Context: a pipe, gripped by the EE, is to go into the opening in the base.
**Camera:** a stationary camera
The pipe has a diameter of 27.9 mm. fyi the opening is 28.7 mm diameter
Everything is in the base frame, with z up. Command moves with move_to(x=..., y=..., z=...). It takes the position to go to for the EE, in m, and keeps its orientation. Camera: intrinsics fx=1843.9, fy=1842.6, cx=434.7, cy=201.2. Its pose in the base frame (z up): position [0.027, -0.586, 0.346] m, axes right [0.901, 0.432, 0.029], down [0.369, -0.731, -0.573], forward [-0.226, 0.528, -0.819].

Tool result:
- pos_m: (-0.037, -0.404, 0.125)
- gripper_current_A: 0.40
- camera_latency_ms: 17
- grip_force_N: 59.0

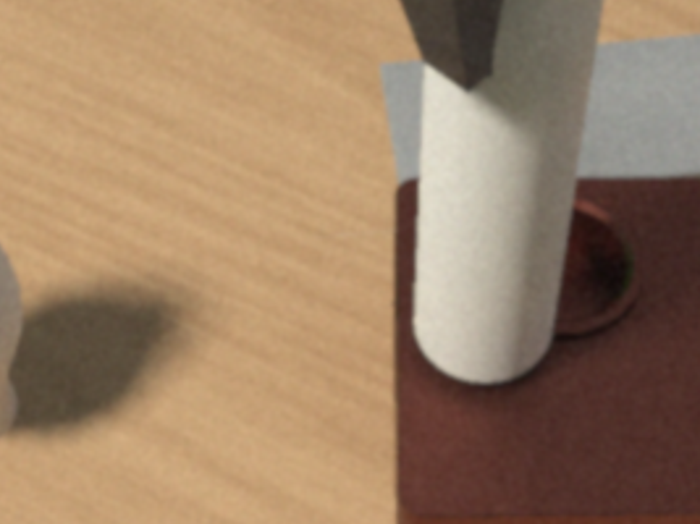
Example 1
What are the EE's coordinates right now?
(-0.037, -0.404, 0.125)

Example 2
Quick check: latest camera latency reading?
17 ms

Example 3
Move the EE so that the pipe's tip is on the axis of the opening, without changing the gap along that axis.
move_to(x=-0.030, y=-0.382, z=0.125)
